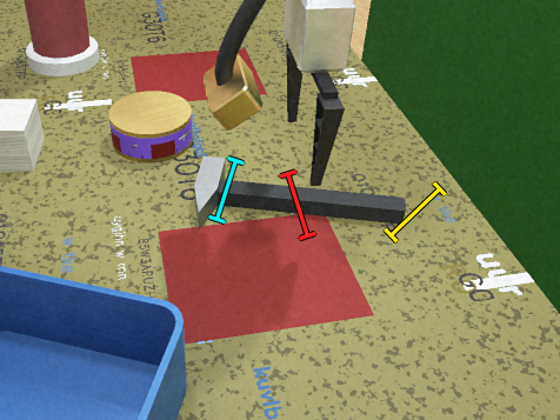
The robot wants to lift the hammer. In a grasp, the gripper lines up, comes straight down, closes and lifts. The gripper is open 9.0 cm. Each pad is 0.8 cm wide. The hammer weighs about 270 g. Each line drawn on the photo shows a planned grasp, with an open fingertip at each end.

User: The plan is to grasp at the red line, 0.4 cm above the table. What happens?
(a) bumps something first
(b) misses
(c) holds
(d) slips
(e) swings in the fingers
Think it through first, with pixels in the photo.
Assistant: Open fingertips: (287, 173) and (307, 235)
Way in: clear.
The fingers overlap it by 1.2 cm from their tips.
Width at the pads: 2.1 cm
Once gripped, the pads press on it about 15° from head-on.
Weight: about 270 g
Center of mass: (220, 188), 7.3 cm horizontally from the middle of where it's gripped
That's more twist than the pads can resist.
Answer: e
